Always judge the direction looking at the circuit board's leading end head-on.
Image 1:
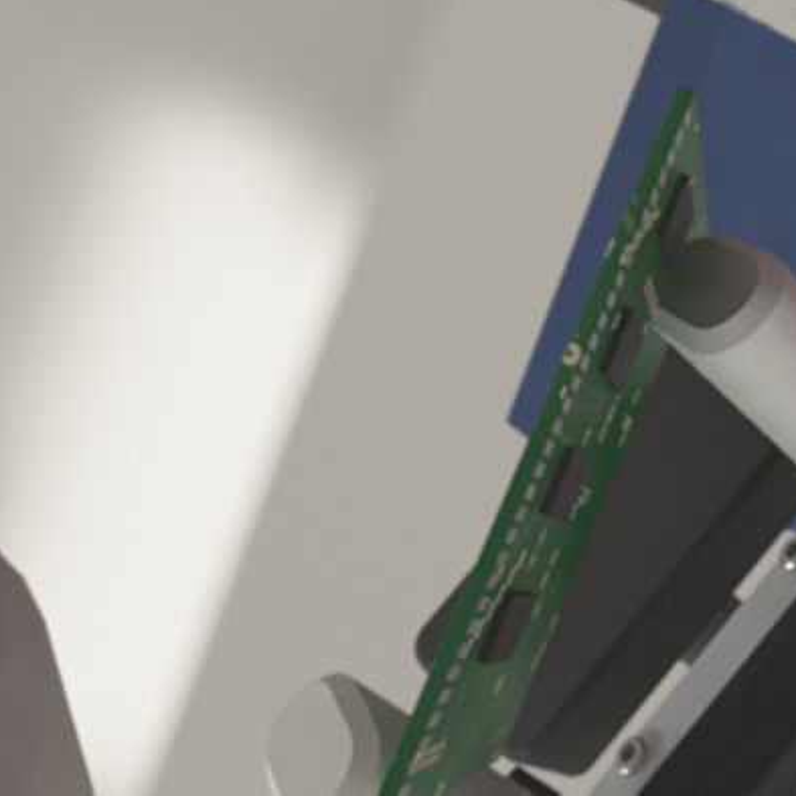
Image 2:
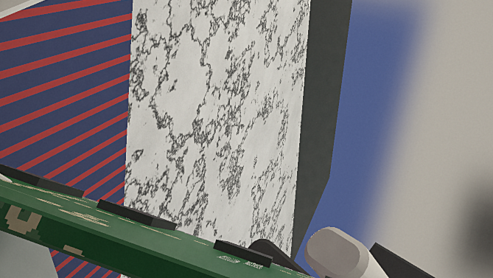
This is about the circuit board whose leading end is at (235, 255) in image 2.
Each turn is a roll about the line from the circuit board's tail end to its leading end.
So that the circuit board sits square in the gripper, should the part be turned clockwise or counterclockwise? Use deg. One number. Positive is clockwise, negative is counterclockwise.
18
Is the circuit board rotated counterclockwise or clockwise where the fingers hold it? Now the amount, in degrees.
18° counterclockwise
